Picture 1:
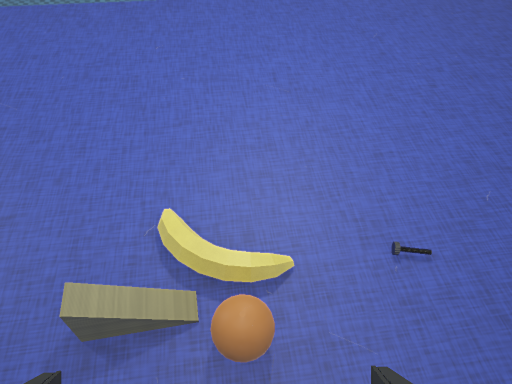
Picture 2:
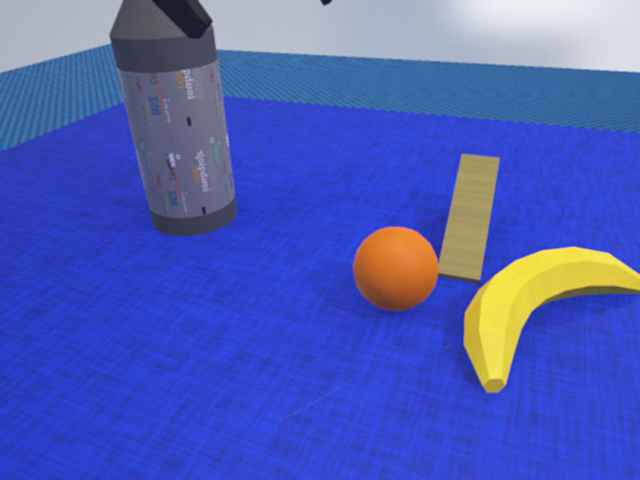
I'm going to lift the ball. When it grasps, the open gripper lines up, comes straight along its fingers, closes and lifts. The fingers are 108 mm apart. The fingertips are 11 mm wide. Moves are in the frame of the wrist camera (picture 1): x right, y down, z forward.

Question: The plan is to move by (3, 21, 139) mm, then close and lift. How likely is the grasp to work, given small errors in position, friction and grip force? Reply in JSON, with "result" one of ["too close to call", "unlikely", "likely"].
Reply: {"result": "likely"}

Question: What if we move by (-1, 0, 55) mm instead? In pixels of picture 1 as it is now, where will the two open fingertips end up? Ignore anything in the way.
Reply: (117, 329) and (336, 326)

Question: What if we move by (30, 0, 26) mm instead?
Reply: (166, 355) and (424, 351)
